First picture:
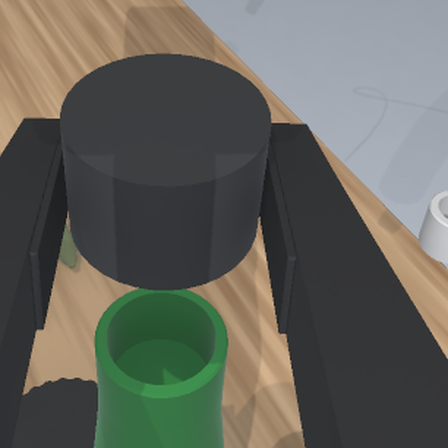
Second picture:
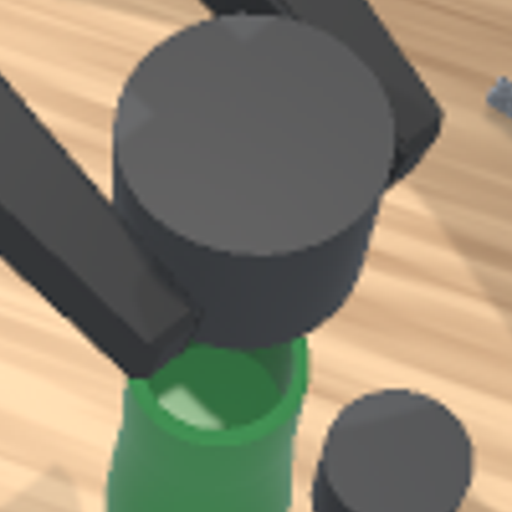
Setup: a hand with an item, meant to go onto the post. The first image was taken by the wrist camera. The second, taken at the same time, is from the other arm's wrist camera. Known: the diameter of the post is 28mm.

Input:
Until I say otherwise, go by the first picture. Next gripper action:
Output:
It's lined up and straight, so guide it straight on.

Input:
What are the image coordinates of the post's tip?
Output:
x=161, y=336

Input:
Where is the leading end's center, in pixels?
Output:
x=163, y=217

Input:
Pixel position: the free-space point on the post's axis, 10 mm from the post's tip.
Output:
x=162, y=306

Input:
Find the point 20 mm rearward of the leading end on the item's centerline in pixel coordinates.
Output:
x=165, y=131

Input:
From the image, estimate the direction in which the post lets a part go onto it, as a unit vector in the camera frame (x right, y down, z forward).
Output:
[-0.03, 0.76, 0.65]

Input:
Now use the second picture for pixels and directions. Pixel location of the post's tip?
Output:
x=218, y=359

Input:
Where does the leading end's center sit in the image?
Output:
x=238, y=236

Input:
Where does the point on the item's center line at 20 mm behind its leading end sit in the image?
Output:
x=251, y=149

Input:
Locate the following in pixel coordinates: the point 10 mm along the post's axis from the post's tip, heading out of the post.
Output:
x=223, y=328

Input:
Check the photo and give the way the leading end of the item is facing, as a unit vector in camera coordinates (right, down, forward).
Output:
[-0.01, 0.33, 0.94]

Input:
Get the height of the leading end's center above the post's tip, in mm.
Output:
35.5 mm

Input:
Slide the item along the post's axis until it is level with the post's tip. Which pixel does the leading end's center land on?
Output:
x=219, y=361

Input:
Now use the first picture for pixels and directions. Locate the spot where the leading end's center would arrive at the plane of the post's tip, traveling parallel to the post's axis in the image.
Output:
x=161, y=335
